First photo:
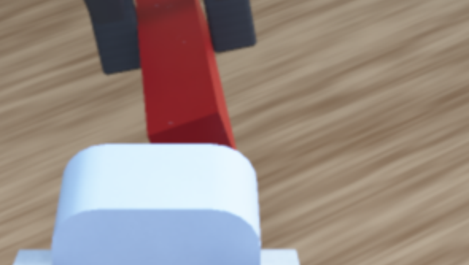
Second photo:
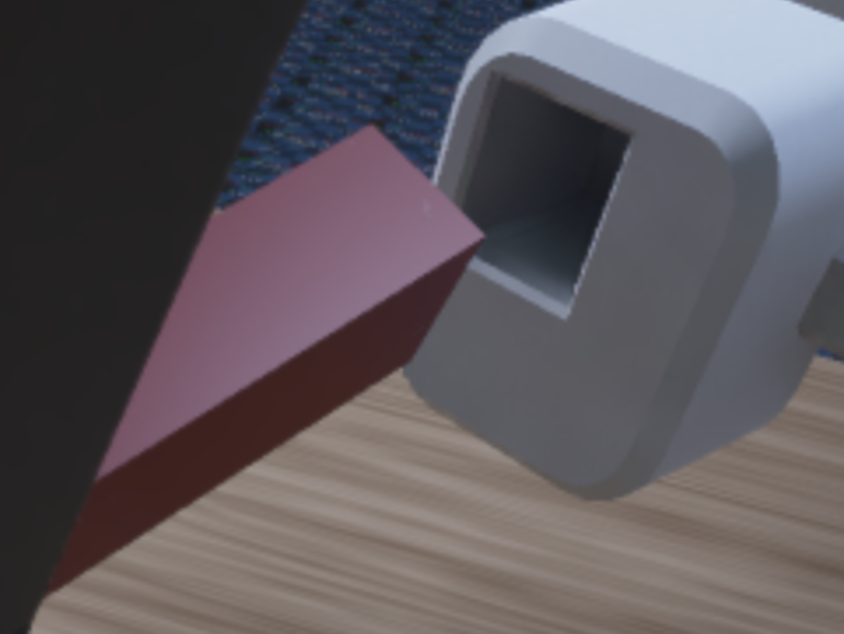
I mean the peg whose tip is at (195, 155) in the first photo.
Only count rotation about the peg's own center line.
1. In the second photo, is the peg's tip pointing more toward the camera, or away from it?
away

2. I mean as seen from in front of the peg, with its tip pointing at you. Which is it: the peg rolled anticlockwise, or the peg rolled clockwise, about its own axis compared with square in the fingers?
anticlockwise
